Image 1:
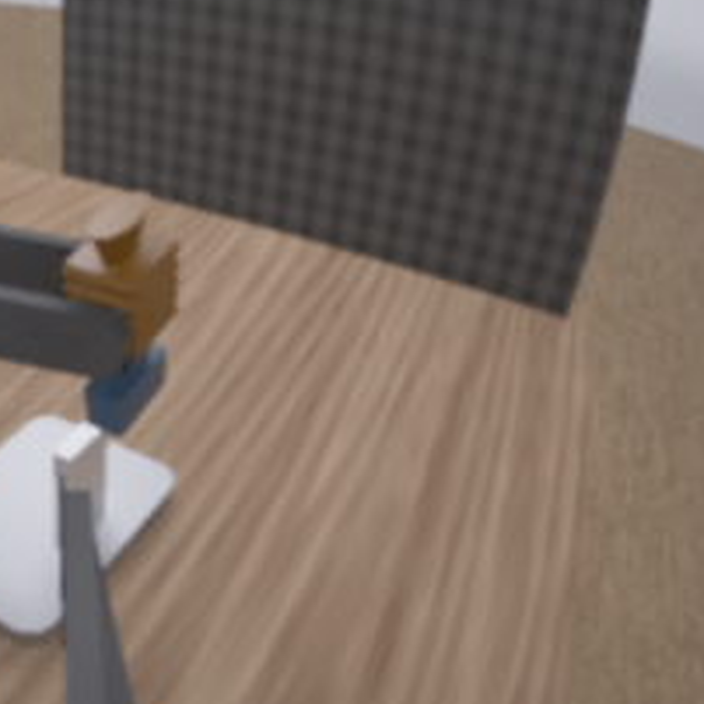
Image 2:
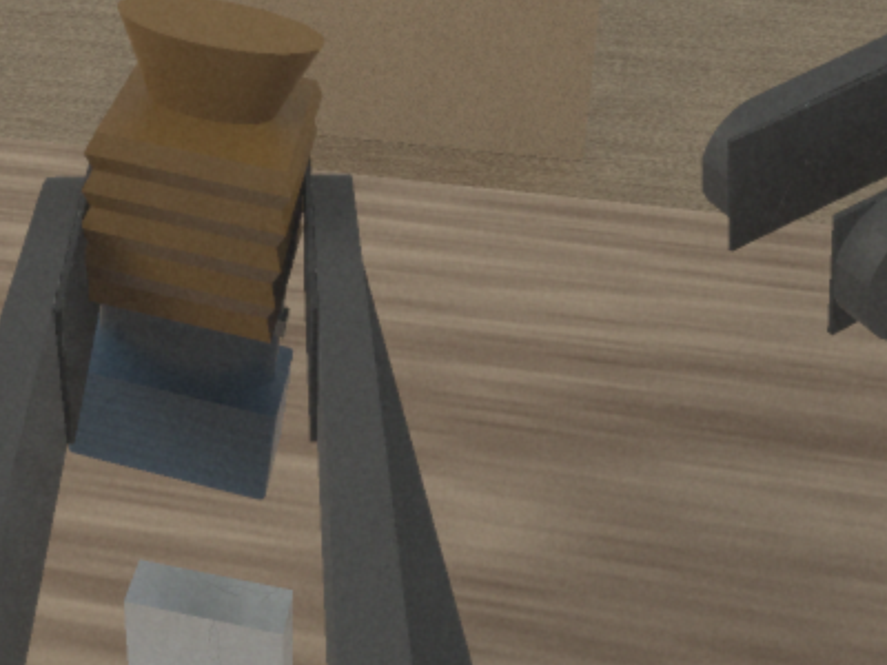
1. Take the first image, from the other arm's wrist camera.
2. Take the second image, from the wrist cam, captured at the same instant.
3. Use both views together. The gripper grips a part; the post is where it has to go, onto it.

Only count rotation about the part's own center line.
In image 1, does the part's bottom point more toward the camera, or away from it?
Away

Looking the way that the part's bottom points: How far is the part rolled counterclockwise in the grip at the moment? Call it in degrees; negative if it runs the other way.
-12

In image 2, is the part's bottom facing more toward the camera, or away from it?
Away

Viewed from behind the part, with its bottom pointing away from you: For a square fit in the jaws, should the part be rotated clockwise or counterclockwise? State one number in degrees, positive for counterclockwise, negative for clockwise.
12
